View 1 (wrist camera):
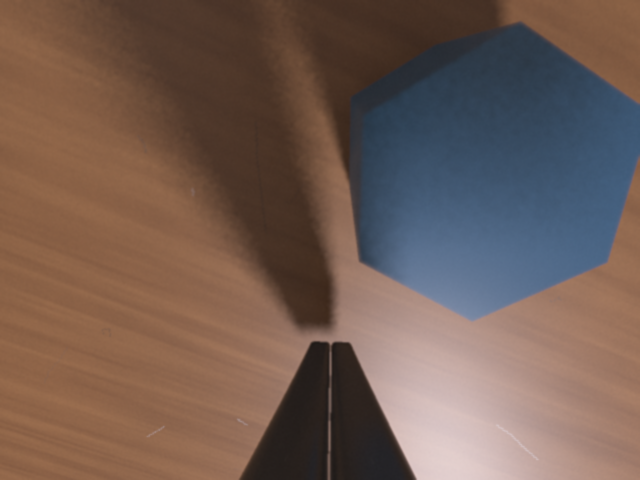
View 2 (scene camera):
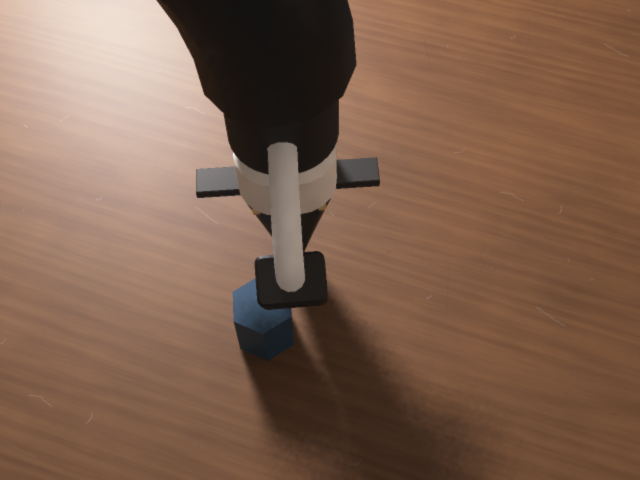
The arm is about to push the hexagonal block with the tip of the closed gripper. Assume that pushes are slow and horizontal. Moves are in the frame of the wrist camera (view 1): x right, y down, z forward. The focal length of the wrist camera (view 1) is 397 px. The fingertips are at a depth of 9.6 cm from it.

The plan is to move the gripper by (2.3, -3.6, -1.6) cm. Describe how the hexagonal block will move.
It slides, and turns counterclockwise by about 30° (seen from above).

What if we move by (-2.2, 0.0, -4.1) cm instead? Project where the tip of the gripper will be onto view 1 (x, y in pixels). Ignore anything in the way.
(178, 457)

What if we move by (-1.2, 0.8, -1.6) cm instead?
(272, 425)

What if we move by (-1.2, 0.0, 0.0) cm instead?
(280, 363)

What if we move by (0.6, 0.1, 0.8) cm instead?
(352, 357)
